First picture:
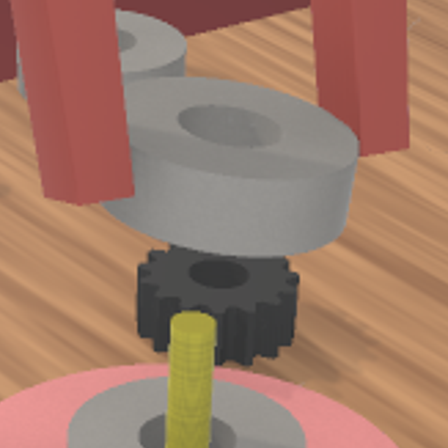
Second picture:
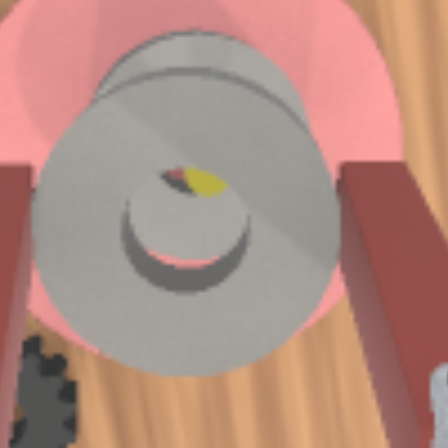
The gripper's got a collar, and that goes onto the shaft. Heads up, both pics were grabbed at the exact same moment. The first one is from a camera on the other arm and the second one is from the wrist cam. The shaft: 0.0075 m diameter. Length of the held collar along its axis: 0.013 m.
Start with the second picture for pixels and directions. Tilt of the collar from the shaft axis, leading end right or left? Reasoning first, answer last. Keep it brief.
Leading end at [188, 210]
10 mm back along its center line: [185, 226]
If it were straight, that would be at [193, 226]
The difference has a component of 7.1 px left
At about 7.46 px/mm, that's 7.1 / 7.46 = 1.0 mm
Its back end leans asin(1.0 / 10) = 6° that way, so its leading end points right
Answer: right
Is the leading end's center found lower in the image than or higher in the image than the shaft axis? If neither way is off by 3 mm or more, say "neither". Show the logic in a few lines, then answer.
Leading end at [188, 210], shaft at [208, 173]
Gap along the axis ≈ 20.3 mm
Pushed straight on, it lands at [179, 181]
Its miss has a component of 8.3 px toward the bottom of the picture
Scale that way ≈ 6.13 px/mm
Offset = 8.3 / 6.13 = 1.4 mm
Answer: neither
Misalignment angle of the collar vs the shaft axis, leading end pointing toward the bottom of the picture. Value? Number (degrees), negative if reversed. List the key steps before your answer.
Leading end at [188, 210]
10 mm back along its center line: [185, 226]
If it were straight, that would be at [193, 226]
The difference has a component of 0.1 px toward the top of the picture
At about 7.23 px/mm, that's 0.1 / 7.23 = 0.0 mm
Its back end leans asin(0.0 / 10) = 0° that way
Answer: 0
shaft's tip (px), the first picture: [193, 322]
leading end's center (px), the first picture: [219, 201]
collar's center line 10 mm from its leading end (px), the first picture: [228, 142]
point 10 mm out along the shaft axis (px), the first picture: [196, 268]
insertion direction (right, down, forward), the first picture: [-0.09, 0.80, 0.60]
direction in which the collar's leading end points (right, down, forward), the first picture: [-0.17, 0.82, 0.55]
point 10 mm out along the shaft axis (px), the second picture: [214, 185]
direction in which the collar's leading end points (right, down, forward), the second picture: [0.08, -0.08, 0.99]
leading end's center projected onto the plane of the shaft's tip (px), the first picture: [213, 313]
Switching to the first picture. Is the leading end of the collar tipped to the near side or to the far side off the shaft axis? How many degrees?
near side, 3°
